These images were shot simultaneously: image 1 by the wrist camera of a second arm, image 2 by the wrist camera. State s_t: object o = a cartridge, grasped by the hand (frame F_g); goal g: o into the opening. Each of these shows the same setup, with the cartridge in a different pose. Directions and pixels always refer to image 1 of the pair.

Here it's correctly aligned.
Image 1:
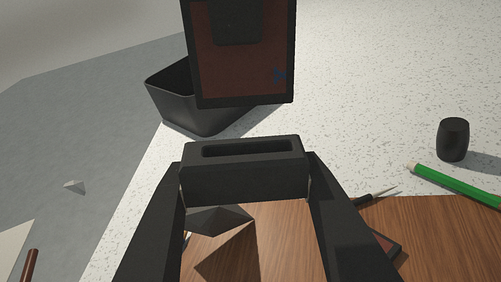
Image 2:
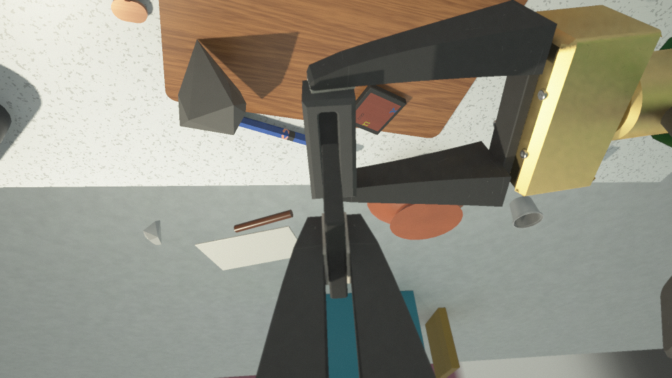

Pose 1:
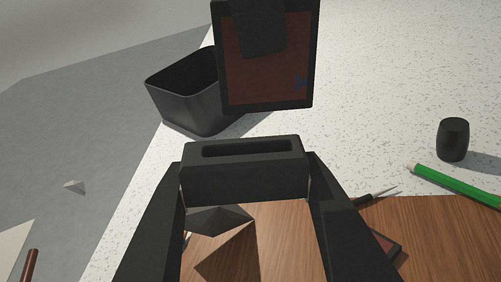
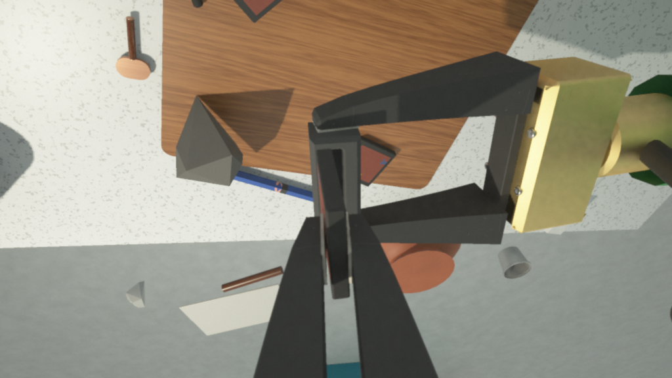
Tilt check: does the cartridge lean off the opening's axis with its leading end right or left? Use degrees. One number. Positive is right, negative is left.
+0.1
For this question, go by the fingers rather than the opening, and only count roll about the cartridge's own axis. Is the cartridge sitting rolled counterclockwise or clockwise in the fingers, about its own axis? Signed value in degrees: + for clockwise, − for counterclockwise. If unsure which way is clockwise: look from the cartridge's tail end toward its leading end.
-0.3
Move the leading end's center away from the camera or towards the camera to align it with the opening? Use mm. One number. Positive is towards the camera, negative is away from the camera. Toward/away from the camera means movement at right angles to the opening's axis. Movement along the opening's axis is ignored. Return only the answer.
+5.9
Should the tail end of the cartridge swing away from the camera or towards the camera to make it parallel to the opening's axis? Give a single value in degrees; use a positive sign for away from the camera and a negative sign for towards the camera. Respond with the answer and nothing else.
+0.7
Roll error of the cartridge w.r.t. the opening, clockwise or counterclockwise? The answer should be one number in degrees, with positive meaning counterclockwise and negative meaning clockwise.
+1.3
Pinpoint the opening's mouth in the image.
x=247, y=148

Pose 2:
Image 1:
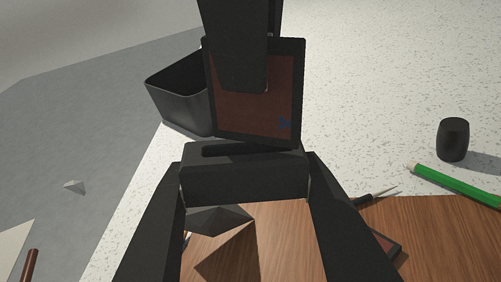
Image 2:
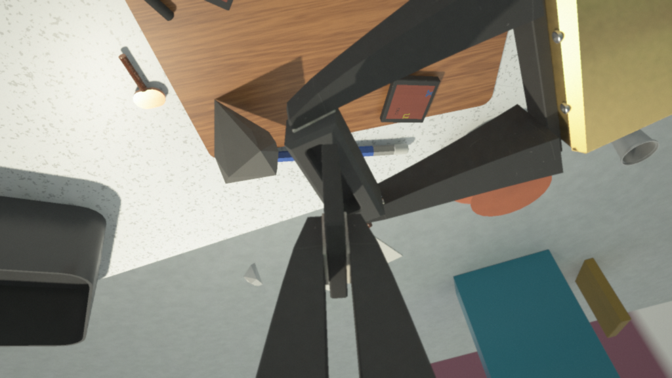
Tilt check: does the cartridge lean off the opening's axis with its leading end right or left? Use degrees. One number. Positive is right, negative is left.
0.0
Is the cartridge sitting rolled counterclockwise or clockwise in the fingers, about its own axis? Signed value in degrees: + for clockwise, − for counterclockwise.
0.0
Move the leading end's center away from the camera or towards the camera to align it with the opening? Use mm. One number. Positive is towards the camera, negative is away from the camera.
+0.1
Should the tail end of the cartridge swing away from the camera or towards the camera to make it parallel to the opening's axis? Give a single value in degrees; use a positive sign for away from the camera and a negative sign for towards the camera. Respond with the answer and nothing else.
0.0
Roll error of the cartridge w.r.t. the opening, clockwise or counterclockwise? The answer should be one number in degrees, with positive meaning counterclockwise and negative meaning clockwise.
-22.7
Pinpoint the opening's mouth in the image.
x=247, y=148

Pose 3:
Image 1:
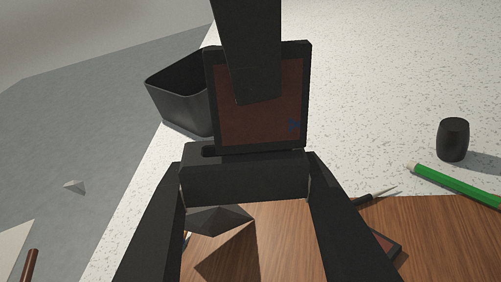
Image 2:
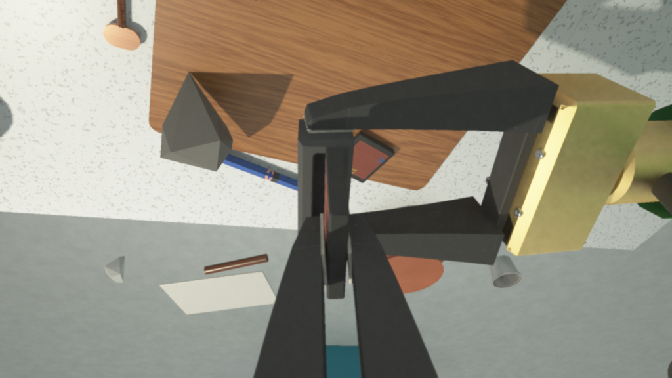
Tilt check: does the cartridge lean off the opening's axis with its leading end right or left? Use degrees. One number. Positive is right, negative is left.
+0.2
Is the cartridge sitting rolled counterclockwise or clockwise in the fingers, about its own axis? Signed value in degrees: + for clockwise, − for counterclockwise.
+4.5
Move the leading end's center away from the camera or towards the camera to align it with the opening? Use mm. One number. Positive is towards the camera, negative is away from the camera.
-3.6
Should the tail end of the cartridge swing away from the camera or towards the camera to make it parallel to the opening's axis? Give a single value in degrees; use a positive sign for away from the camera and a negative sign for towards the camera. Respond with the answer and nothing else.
-0.3
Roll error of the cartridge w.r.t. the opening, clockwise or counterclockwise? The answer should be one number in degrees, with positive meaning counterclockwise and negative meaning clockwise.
+1.2
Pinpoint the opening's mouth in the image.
x=247, y=148

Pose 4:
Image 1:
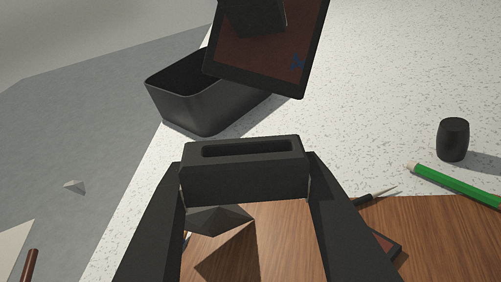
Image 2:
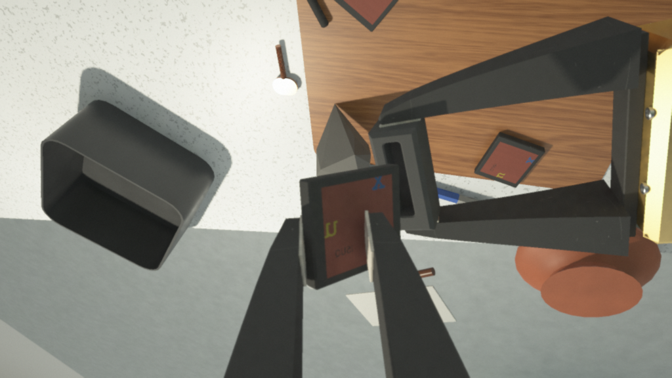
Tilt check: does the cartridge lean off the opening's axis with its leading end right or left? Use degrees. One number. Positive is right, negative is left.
-17.9
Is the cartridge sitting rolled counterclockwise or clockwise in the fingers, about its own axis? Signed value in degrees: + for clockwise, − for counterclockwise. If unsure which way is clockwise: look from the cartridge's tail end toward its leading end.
+0.2
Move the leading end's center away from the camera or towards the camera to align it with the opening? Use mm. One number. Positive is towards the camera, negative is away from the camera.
-6.3
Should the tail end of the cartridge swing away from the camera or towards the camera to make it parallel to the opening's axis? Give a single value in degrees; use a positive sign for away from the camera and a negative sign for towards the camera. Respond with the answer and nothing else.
-28.0
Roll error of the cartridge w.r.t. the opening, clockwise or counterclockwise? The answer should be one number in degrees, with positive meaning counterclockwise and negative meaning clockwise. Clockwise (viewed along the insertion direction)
-0.6
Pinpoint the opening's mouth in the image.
x=247, y=148

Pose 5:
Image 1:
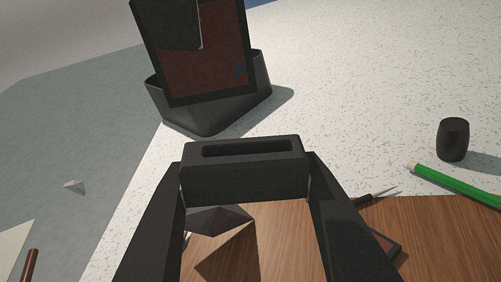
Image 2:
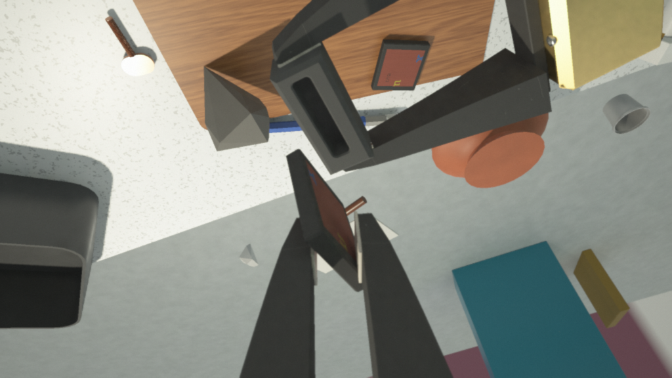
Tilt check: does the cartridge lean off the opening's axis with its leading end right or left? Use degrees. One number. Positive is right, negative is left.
+6.5
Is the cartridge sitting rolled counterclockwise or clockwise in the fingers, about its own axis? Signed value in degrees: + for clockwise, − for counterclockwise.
-25.3
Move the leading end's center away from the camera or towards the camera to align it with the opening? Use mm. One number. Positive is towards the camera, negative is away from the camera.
+11.2
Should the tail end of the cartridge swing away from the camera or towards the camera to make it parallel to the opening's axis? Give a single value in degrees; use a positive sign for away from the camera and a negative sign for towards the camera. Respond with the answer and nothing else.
+7.0
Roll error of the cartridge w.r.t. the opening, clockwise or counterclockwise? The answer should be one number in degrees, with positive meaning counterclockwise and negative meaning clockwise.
+2.2
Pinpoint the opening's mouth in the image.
x=247, y=148
